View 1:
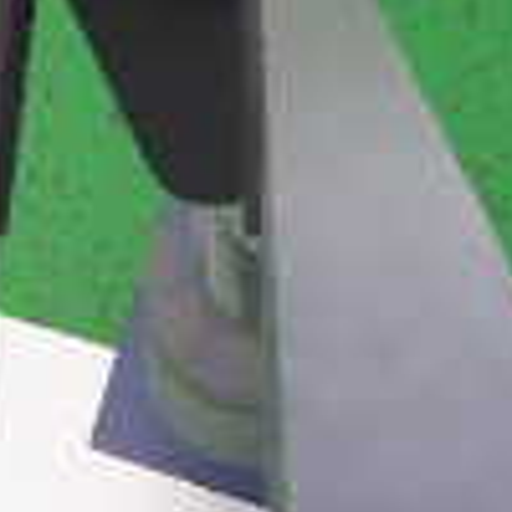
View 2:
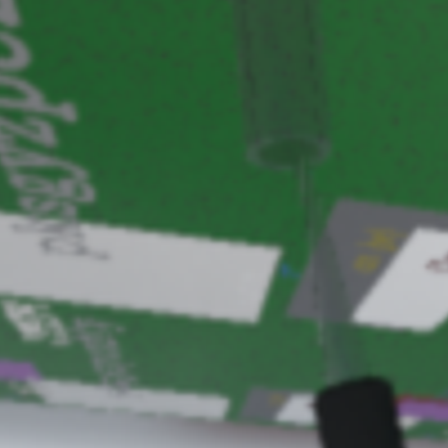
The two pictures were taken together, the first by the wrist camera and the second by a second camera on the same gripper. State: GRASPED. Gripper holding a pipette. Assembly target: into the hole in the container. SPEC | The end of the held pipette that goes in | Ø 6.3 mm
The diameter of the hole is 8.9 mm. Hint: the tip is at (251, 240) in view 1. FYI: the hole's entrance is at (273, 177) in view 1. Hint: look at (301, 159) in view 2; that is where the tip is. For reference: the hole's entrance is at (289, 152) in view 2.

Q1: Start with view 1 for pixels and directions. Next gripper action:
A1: Swing the pipette's rear end 7 degrees right and 3 degrees away from the camera, pivoting on its tip. Shift the pipette 1 mm right and 8 mm away from the camera. Then slide it straight in.
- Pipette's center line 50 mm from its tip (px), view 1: (182, 50)
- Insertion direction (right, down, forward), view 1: [0.01, 0.52, 0.86]
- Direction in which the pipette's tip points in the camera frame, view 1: [0.14, 0.48, 0.87]
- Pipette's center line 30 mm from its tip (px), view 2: (350, 385)
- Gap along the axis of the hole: 4 mm
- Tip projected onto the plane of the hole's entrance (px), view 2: (299, 128)
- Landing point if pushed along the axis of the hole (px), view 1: (250, 253)
